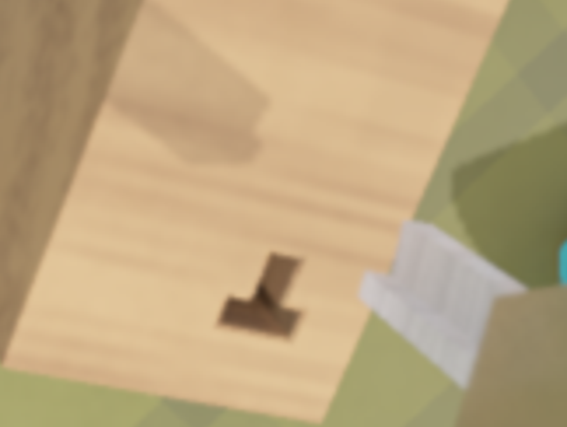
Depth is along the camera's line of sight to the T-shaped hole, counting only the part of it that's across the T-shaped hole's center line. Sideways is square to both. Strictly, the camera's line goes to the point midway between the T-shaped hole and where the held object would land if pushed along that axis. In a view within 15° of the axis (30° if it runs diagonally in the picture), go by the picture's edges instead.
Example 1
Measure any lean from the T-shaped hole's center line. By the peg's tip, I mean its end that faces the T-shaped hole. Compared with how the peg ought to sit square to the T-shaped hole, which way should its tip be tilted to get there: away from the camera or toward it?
Toward it

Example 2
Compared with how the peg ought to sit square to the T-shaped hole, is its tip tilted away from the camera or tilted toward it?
Away from the camera

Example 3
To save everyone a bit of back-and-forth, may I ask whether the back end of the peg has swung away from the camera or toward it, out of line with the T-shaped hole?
Toward

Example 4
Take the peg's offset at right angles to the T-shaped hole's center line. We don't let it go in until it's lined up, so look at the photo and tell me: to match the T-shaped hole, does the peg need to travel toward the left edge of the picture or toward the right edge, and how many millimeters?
Toward the left edge, 12.2 mm

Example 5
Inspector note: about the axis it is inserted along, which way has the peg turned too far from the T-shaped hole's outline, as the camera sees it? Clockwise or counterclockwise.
counterclockwise

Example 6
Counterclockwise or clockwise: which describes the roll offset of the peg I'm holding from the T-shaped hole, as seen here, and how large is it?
Counterclockwise, 6°.

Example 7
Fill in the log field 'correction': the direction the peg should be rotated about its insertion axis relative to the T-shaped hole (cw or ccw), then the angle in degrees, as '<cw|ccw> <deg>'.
cw 6
